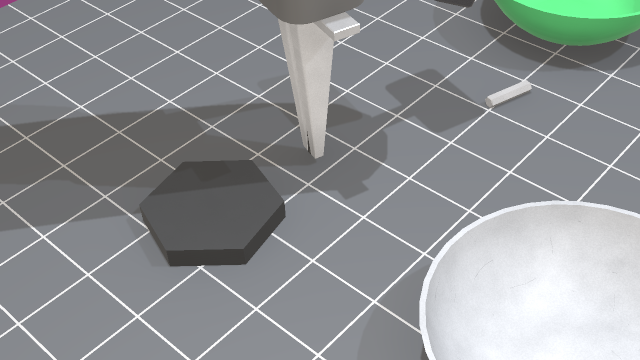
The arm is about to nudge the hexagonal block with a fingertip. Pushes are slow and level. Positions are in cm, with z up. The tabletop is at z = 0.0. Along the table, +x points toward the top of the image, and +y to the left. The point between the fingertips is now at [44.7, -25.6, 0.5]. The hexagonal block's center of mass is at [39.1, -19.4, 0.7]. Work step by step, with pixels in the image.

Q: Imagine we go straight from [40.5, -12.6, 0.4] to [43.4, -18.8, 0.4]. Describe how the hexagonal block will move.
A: Center of mass: [212, 210]
Path: [108, 201] to [210, 168]
Looking along the push, its line passes 4.1 cm left of the center of mass.
Pushing on the left turns it clockwise.
Answer: It slides, and turns clockwise by about 25° (seen from above).
